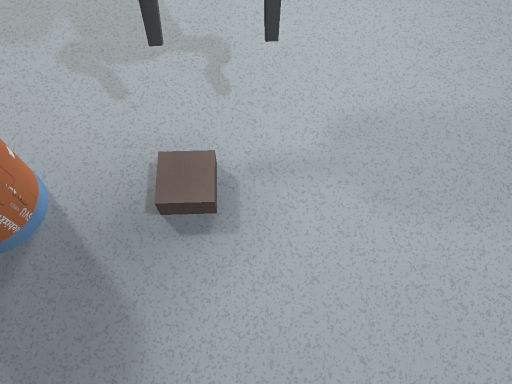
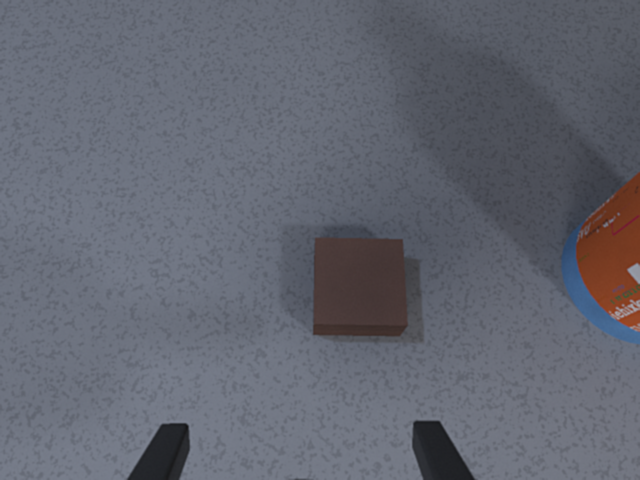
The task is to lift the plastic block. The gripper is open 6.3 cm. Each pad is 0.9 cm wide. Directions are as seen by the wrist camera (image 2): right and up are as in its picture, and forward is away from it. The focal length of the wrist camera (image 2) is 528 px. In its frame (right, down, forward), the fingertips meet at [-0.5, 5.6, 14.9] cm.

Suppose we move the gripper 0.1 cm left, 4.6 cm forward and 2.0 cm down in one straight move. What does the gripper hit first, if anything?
Nothing
